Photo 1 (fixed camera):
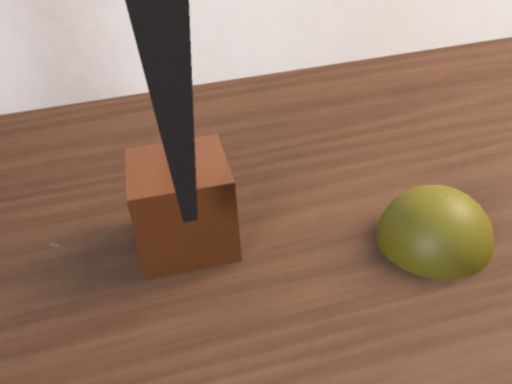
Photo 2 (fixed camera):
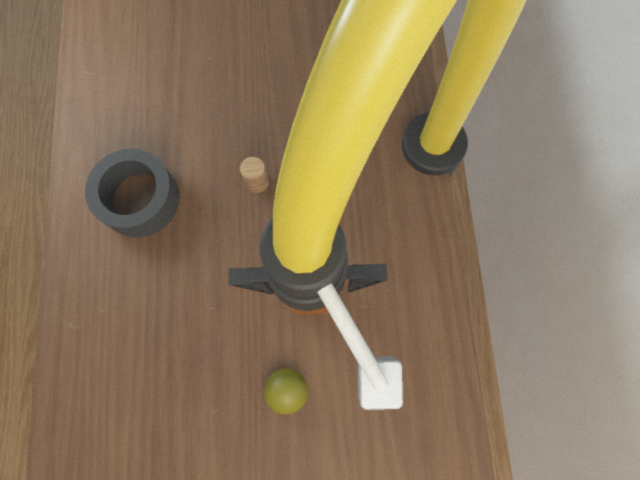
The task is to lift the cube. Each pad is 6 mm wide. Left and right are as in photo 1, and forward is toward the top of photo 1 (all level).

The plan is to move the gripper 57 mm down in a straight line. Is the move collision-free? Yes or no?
No
